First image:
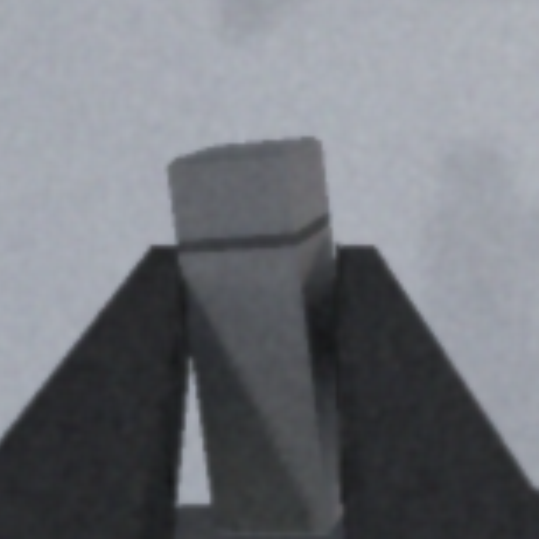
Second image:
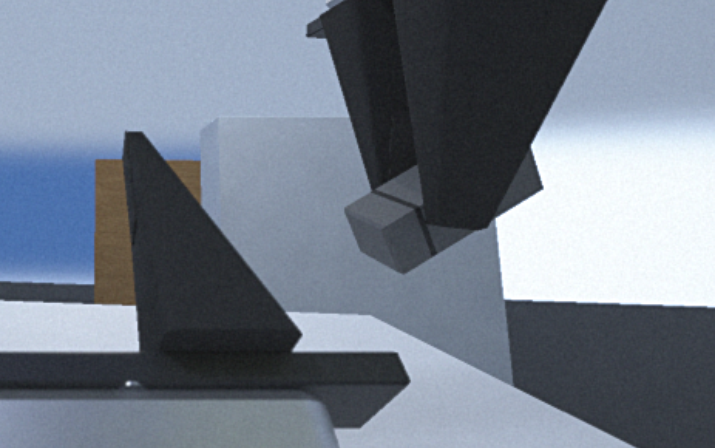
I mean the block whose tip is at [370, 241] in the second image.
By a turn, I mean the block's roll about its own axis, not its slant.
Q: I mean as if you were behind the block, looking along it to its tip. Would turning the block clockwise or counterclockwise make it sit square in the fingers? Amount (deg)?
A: Clockwise, 17 degrees

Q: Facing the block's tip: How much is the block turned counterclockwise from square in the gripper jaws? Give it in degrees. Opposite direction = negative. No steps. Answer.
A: -17

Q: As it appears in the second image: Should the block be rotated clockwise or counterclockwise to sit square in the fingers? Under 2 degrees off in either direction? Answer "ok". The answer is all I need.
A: Counterclockwise

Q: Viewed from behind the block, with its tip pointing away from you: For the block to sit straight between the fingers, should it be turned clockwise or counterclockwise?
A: Clockwise
